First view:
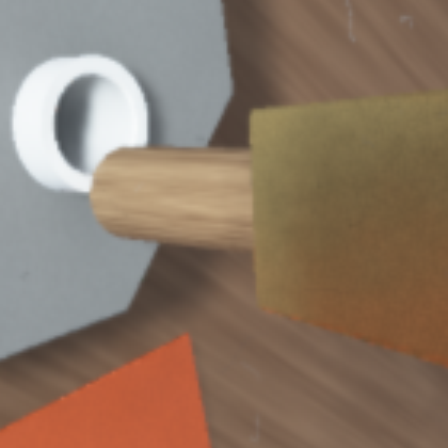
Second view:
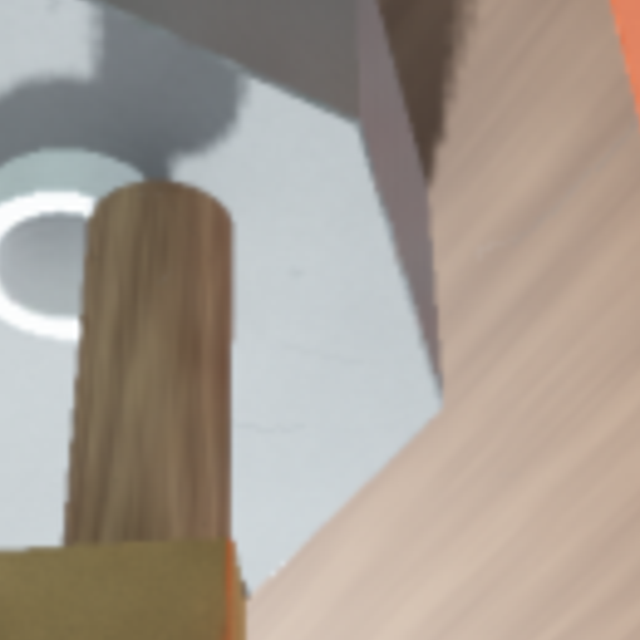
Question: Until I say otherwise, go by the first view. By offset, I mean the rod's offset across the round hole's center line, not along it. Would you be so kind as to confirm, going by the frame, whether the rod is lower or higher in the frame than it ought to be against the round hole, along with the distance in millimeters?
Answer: Lower, 7 mm
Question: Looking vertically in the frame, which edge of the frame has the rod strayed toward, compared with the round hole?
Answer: The bottom edge
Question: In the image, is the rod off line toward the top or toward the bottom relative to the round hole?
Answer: Toward the bottom
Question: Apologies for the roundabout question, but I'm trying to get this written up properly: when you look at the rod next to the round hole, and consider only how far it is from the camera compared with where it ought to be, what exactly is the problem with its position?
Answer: It's too far from the camera
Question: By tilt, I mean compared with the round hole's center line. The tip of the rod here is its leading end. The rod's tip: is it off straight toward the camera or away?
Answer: Away, by 5°.
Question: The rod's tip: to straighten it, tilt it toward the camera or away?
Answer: Toward, by 5°.
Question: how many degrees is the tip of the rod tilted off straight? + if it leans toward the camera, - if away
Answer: -5°
